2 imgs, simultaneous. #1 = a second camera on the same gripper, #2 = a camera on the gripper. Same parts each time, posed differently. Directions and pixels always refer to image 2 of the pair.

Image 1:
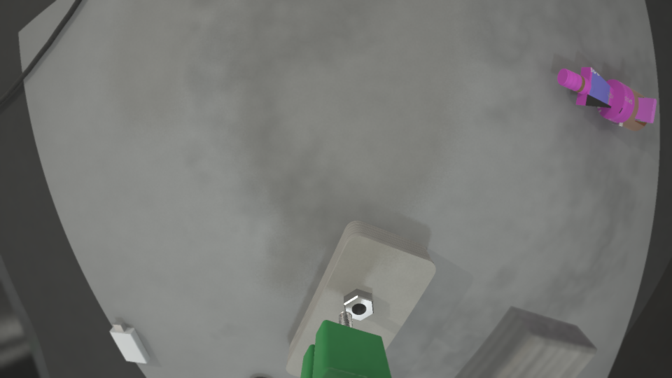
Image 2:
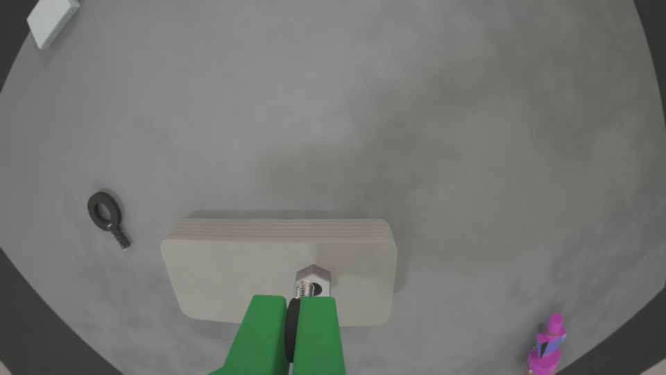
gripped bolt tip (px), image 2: (306, 286)
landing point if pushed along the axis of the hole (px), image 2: (307, 277)

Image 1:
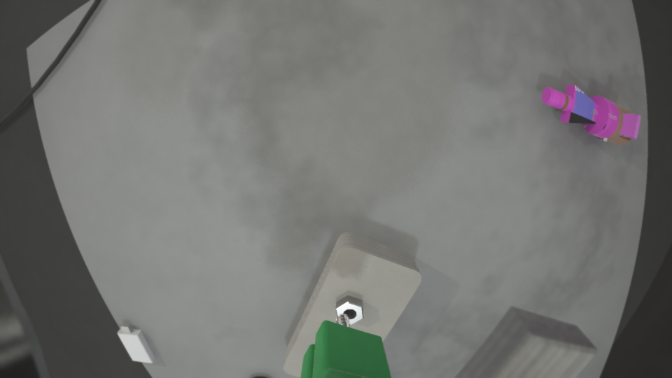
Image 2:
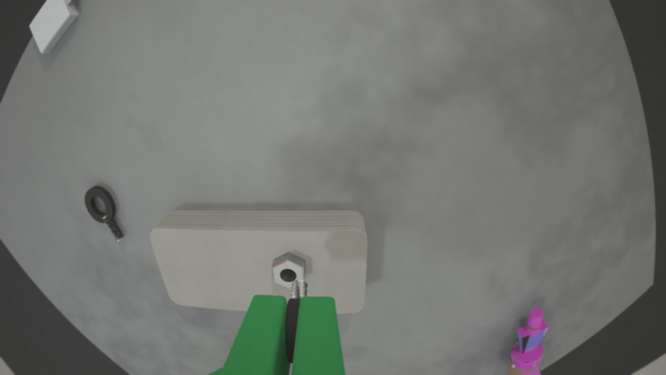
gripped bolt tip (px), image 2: (300, 285)
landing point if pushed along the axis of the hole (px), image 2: (303, 262)

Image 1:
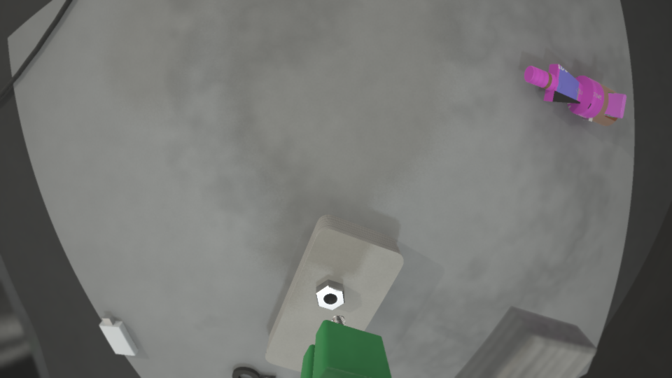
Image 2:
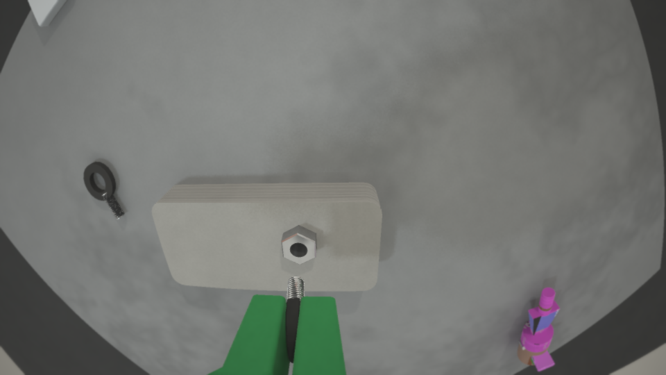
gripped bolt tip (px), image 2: (296, 281)
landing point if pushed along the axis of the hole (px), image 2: (299, 257)

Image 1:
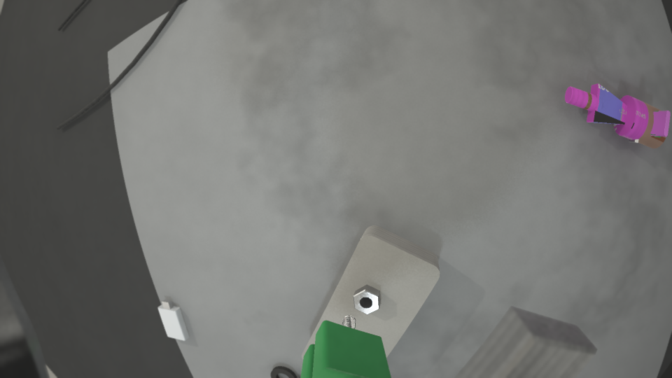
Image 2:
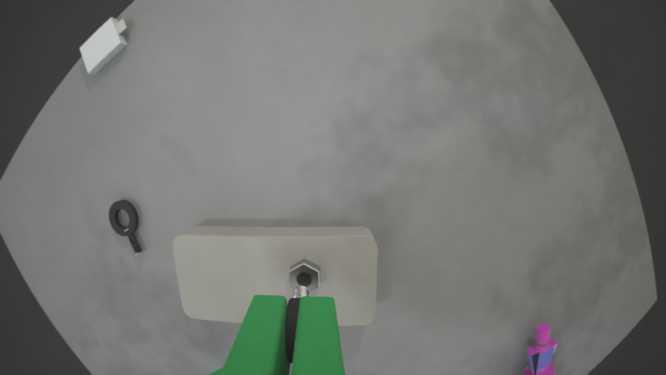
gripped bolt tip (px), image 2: (301, 292)
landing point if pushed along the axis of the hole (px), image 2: (306, 269)
